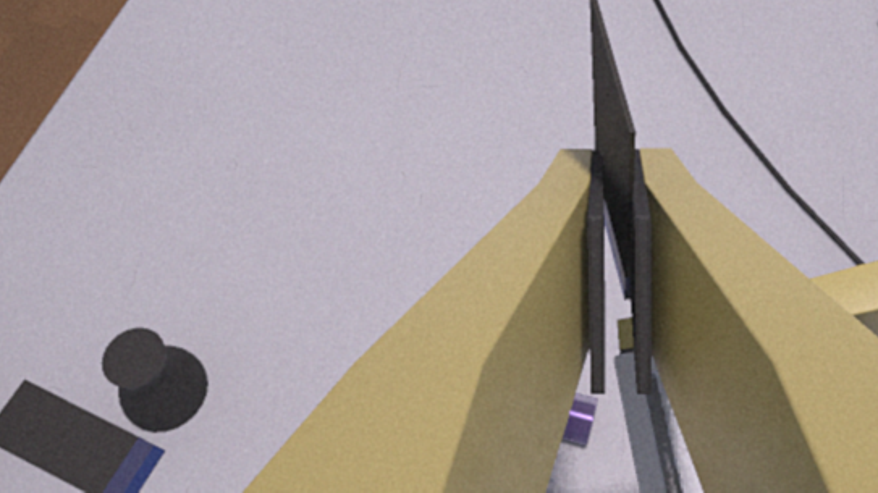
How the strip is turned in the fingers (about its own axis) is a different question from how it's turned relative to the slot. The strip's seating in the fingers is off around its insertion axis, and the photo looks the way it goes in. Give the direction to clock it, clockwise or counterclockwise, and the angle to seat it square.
clockwise, 12.8°
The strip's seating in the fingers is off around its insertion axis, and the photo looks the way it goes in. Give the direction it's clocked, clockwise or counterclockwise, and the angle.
counterclockwise, 12.8°
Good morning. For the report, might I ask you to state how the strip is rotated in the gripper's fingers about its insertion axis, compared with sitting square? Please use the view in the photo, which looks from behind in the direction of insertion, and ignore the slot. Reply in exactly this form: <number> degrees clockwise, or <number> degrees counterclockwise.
12.8 degrees counterclockwise
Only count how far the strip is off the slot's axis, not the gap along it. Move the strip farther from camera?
No
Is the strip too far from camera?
Yes
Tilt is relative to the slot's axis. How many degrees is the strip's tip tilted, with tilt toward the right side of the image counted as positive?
-3.2°
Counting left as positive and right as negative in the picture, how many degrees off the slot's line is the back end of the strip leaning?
-3.2°
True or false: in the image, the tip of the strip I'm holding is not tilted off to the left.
False
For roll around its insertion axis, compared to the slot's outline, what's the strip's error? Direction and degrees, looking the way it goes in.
Counterclockwise 2.4°
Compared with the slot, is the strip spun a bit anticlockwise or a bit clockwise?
anticlockwise
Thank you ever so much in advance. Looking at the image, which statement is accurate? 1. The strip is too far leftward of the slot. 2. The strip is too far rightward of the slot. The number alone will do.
1
